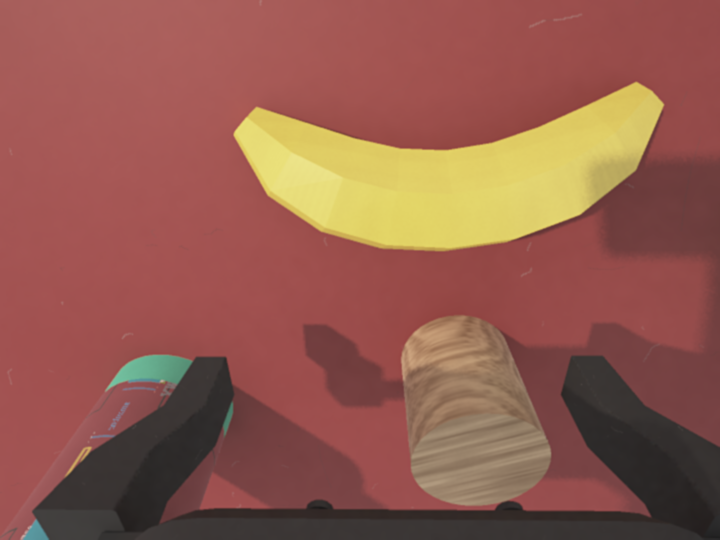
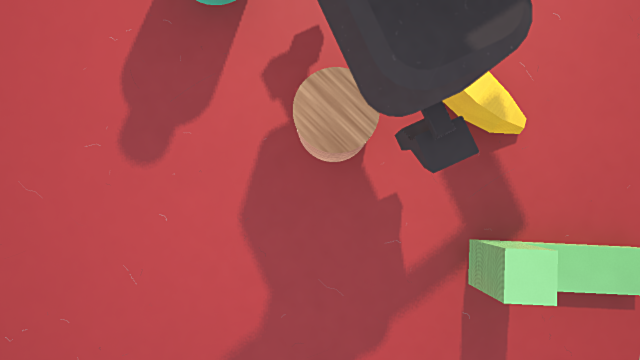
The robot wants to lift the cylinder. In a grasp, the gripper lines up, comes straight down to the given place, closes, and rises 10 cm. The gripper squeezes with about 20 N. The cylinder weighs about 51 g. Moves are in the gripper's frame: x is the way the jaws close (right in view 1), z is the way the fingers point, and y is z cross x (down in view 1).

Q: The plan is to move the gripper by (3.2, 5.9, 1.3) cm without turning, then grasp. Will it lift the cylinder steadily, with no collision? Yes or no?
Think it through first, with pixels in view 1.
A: Open fingertips: (342, 464) and (605, 466)
Their height above the table: 3.2 cm
Way in: clear.
The fingers overlap it by 2.0 cm from their tips.
They only catch its edge, so the first finger pushes it aside.
Answer: No

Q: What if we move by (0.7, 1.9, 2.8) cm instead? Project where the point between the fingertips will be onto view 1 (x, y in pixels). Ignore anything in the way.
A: (410, 363)

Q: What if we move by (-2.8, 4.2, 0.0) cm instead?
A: (314, 465)

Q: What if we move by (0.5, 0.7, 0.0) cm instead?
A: (411, 393)
